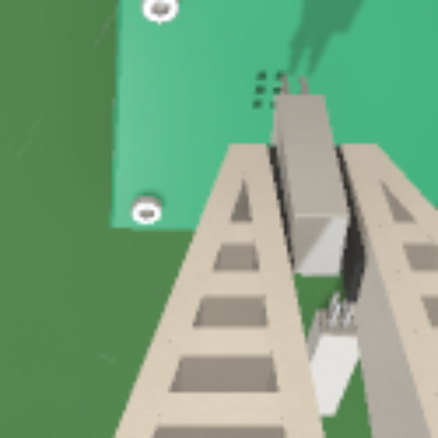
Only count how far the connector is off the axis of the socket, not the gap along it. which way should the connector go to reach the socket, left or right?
left
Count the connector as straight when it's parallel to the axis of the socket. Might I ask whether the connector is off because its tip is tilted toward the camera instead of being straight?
No
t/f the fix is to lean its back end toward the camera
false
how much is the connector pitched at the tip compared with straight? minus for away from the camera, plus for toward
-8°
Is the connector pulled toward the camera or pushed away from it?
pulled
